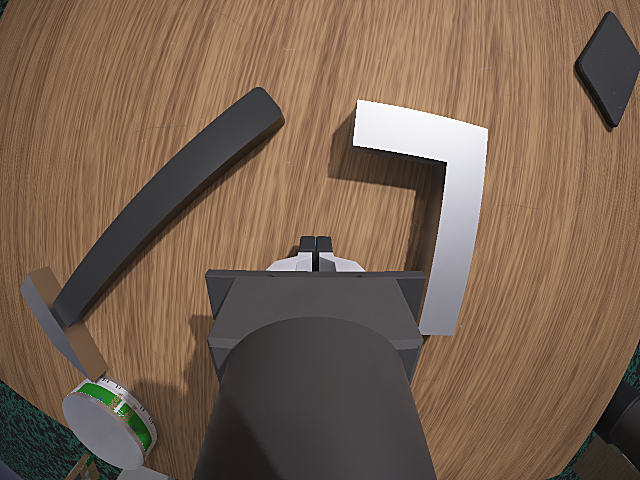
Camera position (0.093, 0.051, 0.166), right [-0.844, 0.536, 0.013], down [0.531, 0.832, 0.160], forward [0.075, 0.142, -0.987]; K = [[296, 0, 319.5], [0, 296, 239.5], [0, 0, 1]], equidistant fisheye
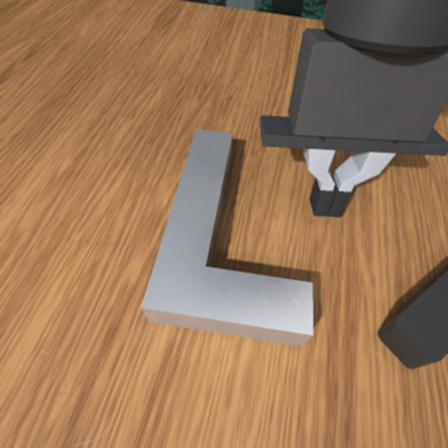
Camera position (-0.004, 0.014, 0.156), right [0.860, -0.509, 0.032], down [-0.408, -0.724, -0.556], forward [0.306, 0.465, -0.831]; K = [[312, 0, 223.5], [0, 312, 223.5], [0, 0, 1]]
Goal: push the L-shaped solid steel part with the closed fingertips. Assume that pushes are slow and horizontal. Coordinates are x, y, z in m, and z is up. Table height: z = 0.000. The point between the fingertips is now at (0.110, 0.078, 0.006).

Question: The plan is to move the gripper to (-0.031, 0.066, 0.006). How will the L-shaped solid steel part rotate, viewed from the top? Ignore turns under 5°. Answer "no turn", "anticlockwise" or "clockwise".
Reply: clockwise

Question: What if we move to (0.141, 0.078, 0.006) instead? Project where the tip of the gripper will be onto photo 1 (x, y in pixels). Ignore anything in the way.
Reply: (269, 279)

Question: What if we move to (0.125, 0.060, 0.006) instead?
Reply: (275, 238)

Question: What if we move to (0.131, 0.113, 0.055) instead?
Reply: (319, 364)
